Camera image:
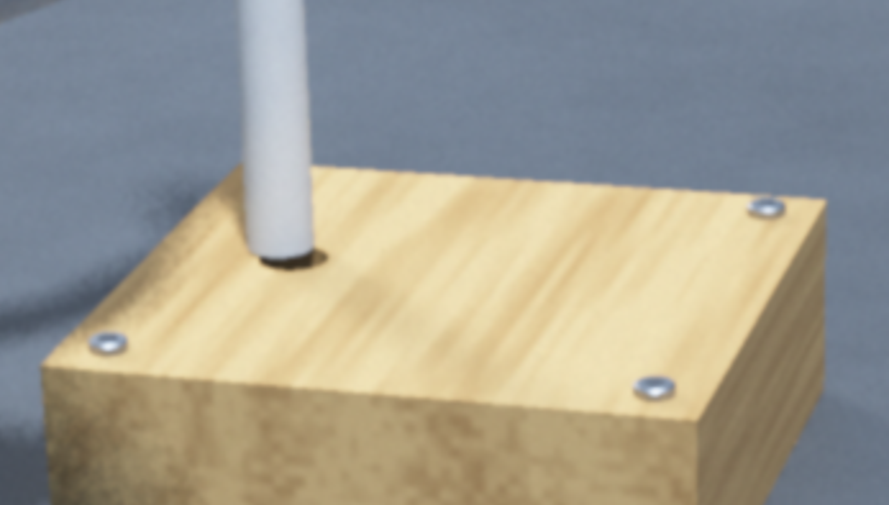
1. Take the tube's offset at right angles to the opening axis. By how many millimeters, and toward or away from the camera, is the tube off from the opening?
3.4 mm away from the camera.

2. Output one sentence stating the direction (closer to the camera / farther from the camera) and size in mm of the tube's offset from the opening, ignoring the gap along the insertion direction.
The tube is 3.4 mm farther from the camera.

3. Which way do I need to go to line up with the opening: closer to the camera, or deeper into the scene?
Closer to the camera.

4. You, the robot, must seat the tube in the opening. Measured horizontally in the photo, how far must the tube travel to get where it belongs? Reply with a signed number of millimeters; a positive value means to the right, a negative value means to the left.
+1.3 mm
